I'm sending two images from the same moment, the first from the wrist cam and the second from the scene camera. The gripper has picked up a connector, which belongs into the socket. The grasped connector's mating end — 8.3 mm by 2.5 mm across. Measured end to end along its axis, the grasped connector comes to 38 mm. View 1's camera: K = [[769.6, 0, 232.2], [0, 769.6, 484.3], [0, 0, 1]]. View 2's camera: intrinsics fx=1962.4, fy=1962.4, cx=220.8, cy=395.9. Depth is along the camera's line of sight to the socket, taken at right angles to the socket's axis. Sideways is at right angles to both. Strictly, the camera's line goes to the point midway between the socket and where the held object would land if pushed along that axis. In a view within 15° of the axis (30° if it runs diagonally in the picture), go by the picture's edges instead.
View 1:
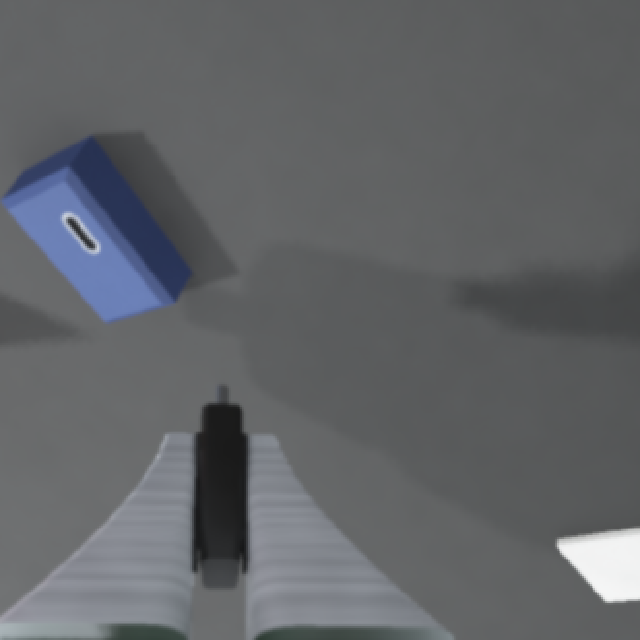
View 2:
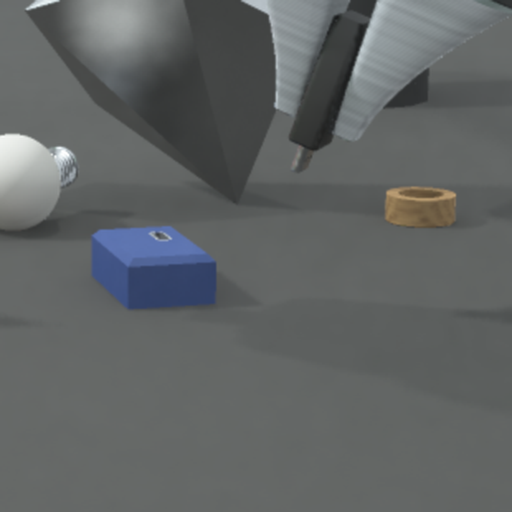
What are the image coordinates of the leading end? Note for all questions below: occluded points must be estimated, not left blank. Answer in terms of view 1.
(221, 397)
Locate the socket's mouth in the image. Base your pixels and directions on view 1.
(81, 233)
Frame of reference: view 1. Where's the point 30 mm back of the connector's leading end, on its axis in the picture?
(220, 533)
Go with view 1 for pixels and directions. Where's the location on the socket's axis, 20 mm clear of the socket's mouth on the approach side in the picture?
(36, 300)
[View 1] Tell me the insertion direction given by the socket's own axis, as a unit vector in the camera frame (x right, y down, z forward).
[0.33, -0.80, 0.50]
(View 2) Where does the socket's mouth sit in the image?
(160, 236)
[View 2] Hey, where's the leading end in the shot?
(298, 169)
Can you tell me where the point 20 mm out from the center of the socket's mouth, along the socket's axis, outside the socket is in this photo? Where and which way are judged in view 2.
(160, 155)
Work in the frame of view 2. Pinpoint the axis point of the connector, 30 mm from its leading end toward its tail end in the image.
(344, 48)
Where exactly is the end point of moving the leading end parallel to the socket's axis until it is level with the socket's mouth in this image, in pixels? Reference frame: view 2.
(296, 258)
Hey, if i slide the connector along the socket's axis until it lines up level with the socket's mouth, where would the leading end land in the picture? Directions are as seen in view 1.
(256, 321)
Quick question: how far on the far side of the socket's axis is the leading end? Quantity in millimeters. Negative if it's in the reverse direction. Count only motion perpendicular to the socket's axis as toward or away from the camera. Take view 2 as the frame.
-22.0
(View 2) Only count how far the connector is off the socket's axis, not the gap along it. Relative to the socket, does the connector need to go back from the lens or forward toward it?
Back from the lens, 22.0 mm.
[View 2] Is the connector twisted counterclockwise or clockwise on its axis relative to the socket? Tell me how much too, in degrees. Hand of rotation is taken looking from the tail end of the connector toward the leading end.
clockwise, 36.2 degrees
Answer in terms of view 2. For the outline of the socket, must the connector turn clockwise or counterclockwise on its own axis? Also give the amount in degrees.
counterclockwise, 36.2 degrees
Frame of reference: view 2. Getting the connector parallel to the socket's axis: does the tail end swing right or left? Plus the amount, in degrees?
left, 18.7 degrees
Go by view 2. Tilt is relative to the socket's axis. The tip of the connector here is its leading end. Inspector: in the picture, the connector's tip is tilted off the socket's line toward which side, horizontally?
Left
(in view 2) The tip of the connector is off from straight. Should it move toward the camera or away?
toward
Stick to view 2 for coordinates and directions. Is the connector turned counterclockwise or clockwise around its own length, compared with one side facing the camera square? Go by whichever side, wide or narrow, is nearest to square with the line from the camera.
clockwise
